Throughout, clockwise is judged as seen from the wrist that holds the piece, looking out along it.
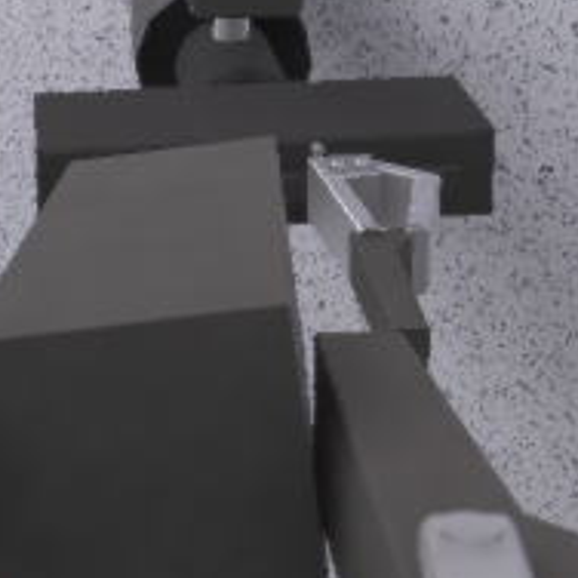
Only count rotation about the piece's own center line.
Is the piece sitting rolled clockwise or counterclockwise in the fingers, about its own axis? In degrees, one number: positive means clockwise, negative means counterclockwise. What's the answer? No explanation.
-8
